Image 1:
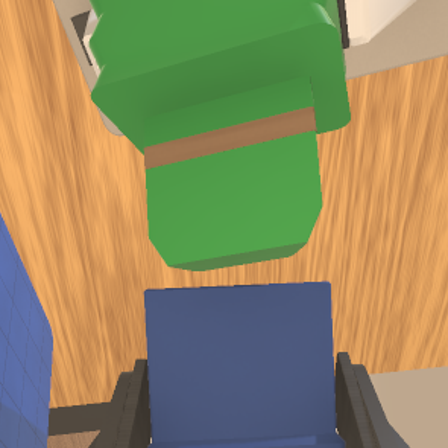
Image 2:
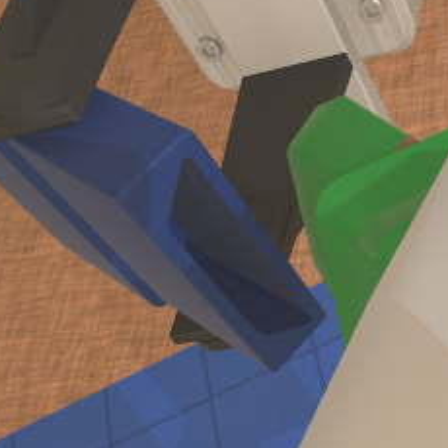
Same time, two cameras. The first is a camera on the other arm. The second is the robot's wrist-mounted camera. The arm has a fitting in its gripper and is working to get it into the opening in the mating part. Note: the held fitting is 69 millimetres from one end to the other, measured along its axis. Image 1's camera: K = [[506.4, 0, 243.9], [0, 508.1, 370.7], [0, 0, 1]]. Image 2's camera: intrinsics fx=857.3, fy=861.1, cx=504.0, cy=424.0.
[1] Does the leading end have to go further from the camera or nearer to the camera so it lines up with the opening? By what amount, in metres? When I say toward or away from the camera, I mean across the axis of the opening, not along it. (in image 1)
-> further, 0.0126 m
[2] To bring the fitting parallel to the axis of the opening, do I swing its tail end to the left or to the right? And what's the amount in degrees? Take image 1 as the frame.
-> right, 1°
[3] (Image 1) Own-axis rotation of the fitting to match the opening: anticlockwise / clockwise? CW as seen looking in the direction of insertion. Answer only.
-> anticlockwise
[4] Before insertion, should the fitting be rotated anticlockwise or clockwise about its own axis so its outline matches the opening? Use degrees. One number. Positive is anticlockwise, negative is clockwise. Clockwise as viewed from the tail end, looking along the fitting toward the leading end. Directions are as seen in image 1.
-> 18
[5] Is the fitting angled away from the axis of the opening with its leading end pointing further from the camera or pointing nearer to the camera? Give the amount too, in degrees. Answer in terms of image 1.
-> nearer, 9°
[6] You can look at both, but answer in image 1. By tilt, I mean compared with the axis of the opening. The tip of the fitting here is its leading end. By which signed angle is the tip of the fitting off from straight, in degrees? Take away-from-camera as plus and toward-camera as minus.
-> -9°
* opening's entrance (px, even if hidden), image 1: x=237, y=288
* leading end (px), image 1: x=239, y=259
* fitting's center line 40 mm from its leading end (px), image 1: x=224, y=43
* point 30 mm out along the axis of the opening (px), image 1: x=229, y=132
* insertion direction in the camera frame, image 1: [0.05, 1.00, 0.04]
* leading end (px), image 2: x=320, y=203
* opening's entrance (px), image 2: x=238, y=266
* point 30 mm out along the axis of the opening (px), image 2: x=401, y=360
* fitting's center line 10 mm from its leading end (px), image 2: x=364, y=237
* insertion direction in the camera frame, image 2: [-0.75, -0.43, 0.51]
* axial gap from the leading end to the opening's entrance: 0.0033 m
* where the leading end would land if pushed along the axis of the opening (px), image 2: x=303, y=195
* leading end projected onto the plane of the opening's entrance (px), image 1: x=240, y=279
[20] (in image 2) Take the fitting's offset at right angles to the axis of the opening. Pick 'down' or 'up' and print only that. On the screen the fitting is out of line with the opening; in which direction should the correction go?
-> down
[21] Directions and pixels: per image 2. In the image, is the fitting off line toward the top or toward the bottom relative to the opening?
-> Toward the top
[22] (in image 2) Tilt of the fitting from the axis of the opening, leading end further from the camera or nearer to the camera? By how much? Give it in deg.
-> further, 2°
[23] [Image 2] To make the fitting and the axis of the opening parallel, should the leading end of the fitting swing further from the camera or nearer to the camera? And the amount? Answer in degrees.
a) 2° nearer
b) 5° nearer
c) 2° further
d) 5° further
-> a
